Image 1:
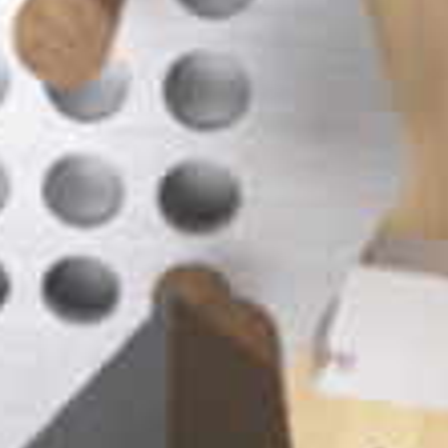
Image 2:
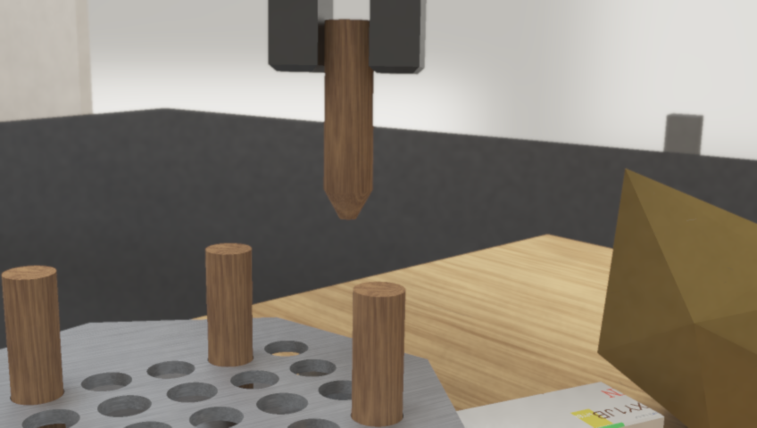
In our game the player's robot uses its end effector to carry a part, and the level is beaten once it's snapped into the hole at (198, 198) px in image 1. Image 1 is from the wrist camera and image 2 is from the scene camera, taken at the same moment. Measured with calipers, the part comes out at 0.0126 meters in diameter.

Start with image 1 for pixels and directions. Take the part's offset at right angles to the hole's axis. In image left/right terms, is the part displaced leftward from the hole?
No

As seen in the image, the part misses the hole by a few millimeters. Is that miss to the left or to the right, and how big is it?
To the right, 4.2 mm

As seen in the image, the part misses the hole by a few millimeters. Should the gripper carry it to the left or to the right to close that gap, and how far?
To the left, 4.2 mm

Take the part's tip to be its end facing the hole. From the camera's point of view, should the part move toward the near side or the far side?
Toward the far side.

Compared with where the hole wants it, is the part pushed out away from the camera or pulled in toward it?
Pulled in

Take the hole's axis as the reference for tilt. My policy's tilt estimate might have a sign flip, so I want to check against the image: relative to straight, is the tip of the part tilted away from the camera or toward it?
The tip is tilted away from the camera.
